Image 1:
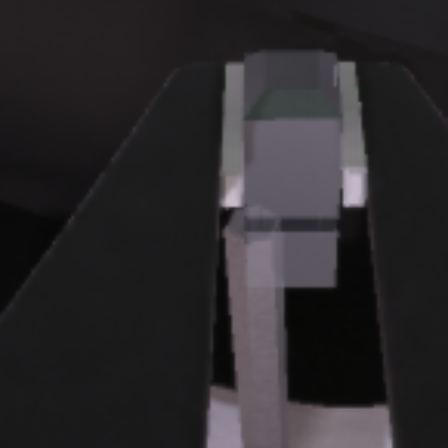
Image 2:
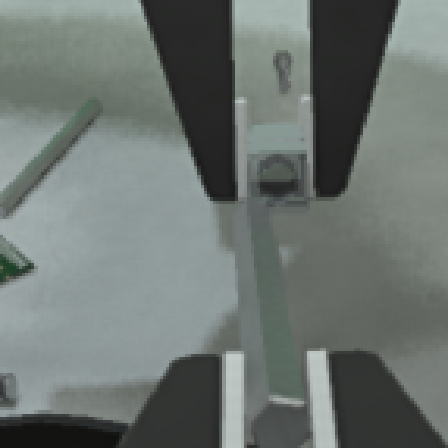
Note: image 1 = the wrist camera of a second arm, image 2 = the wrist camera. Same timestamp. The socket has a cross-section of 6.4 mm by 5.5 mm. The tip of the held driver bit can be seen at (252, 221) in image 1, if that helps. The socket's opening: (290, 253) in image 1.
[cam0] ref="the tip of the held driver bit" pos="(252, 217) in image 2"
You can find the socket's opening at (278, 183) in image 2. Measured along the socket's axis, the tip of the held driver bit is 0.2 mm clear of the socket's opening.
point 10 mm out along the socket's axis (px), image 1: (289, 314)
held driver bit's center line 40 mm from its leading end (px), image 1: (264, 428)
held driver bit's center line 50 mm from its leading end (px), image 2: (270, 346)
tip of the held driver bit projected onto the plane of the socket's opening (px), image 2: (252, 217)
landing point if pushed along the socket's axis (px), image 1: (252, 220)
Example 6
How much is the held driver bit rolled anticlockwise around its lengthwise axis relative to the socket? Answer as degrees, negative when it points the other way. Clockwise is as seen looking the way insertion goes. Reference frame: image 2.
17
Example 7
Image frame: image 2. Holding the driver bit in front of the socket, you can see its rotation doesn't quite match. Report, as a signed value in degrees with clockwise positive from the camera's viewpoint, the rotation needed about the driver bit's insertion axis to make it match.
+17 degrees
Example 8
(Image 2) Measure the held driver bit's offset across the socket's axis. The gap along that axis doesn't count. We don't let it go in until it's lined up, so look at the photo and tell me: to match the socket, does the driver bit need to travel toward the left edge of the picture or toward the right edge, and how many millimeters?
Toward the right edge, 4 mm
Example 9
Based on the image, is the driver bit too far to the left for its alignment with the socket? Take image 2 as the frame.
Yes
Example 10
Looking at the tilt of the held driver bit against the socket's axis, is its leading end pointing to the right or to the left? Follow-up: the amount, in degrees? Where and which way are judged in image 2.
left, 1 deg
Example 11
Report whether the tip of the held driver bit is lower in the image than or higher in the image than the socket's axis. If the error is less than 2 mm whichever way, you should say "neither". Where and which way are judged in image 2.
lower
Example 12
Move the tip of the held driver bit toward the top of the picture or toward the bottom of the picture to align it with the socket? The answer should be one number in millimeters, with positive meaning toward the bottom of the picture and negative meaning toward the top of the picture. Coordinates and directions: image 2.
-5
